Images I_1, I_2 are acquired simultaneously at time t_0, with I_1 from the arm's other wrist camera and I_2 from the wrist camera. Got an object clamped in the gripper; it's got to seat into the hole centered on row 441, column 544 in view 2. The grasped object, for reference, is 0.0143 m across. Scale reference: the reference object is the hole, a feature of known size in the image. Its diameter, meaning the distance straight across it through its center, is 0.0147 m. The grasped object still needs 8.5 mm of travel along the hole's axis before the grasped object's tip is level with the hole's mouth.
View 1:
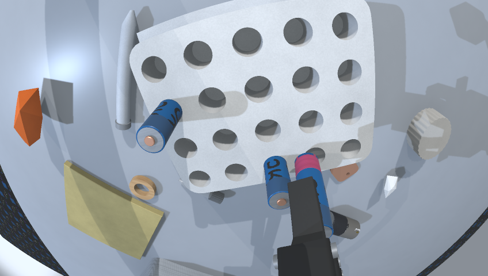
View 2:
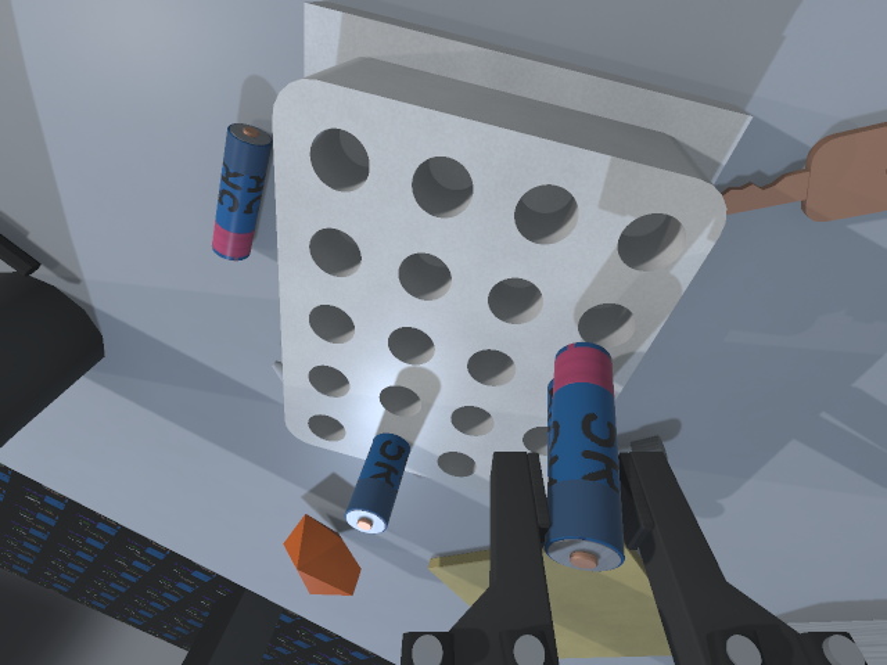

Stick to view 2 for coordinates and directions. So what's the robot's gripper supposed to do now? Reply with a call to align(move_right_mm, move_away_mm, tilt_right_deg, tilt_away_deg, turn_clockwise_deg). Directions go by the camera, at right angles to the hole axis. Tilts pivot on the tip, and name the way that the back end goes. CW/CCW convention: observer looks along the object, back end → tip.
align(-11.4, 42.3, 3, -6, 0)
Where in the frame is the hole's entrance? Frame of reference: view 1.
(236, 172)
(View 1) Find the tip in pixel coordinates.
(306, 162)
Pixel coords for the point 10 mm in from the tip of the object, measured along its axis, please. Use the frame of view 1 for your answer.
(308, 173)
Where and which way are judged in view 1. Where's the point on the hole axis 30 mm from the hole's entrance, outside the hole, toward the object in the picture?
(234, 208)
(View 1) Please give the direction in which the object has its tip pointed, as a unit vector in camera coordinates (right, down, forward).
[0.10, -0.53, 0.84]
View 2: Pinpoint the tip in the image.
(582, 360)
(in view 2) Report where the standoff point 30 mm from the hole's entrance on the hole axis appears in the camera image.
(543, 524)
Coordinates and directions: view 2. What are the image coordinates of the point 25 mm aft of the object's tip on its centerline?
(583, 441)
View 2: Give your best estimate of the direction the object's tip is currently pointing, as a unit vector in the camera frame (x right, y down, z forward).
[0.21, -0.68, 0.70]
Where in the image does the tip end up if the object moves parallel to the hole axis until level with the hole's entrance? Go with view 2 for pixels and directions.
(581, 340)
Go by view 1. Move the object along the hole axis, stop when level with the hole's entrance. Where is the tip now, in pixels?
(303, 153)
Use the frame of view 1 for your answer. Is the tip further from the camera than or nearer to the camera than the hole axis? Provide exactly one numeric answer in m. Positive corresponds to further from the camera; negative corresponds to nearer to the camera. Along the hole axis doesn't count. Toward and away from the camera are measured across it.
-0.0070
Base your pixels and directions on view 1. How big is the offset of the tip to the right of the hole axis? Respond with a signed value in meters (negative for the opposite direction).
+0.0432
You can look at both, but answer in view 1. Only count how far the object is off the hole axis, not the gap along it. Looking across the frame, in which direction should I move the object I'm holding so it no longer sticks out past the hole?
To the left.
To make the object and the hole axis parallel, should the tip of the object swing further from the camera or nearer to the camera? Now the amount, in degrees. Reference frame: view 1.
0.1° nearer
